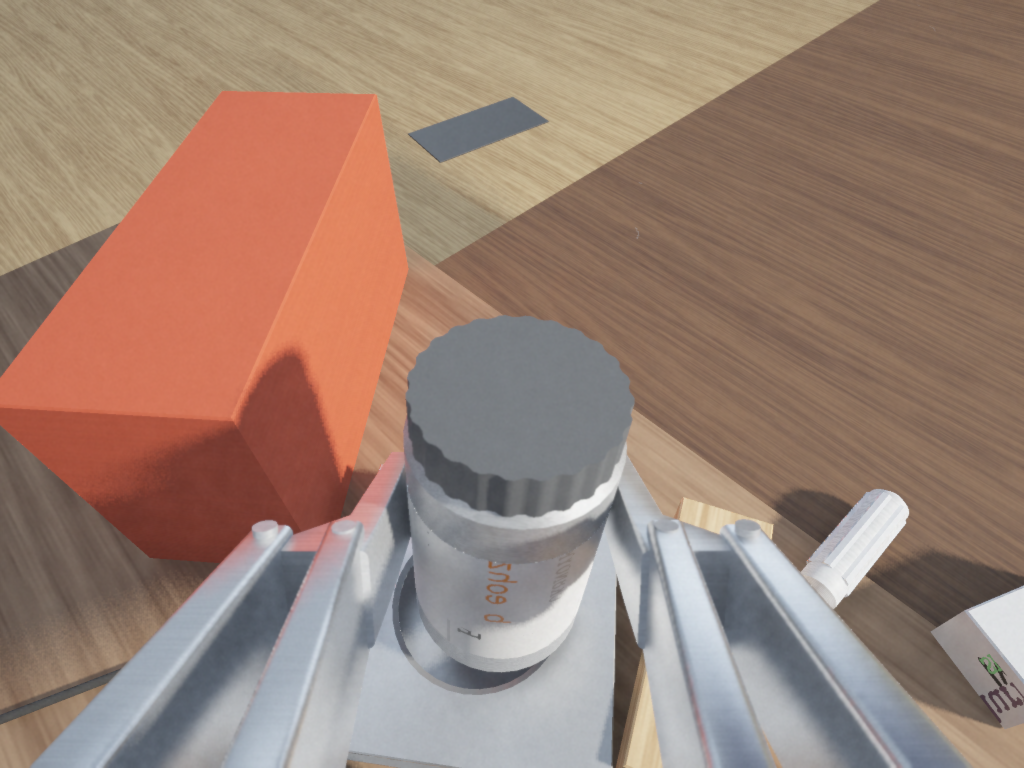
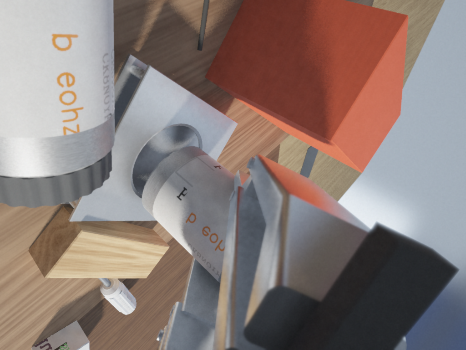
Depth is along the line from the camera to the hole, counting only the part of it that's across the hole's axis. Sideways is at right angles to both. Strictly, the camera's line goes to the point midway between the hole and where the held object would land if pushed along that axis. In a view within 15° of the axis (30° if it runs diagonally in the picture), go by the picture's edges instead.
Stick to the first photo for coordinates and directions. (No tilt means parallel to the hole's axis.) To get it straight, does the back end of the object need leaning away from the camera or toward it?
Toward the camera

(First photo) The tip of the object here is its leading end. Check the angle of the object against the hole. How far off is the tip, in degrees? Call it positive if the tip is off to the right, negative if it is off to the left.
-5°

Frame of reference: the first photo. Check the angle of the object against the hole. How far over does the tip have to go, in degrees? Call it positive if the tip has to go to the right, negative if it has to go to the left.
+5°

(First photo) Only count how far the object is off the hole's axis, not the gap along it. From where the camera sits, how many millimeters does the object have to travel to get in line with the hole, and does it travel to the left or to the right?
6.2 mm, to the left
